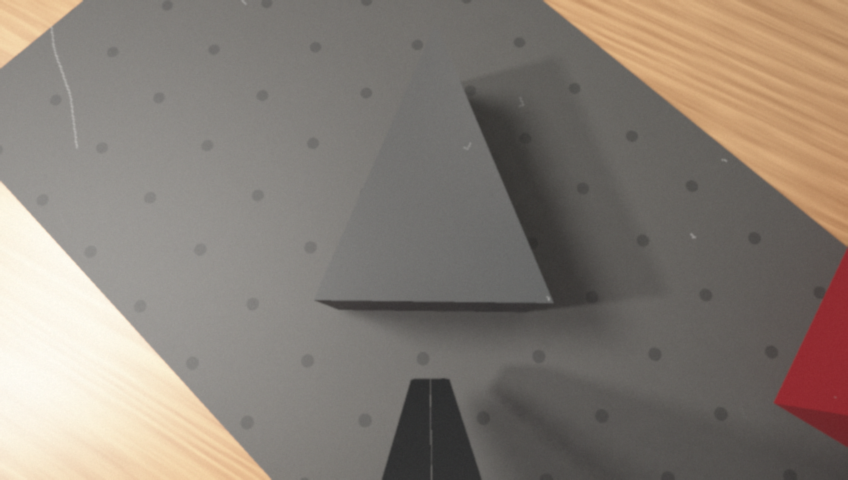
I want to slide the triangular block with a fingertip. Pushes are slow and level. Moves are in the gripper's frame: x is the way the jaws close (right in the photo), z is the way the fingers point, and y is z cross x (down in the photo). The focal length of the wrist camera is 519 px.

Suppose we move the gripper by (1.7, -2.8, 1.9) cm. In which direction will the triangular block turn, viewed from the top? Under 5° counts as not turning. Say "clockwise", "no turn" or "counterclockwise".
counterclockwise
